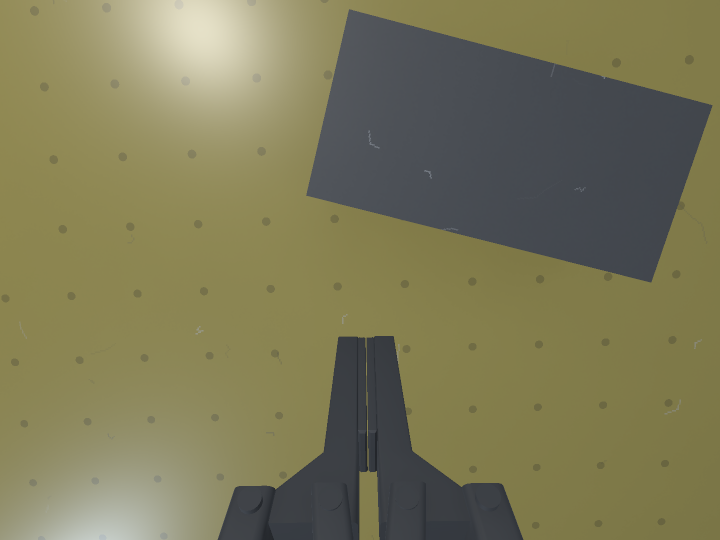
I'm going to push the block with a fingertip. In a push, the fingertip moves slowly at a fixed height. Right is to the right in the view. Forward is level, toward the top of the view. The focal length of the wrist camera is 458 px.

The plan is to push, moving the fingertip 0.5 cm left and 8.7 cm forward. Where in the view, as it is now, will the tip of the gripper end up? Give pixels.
(345, 22)

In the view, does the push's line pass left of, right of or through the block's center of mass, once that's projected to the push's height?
Left of it

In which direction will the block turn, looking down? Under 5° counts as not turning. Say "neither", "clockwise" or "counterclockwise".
clockwise
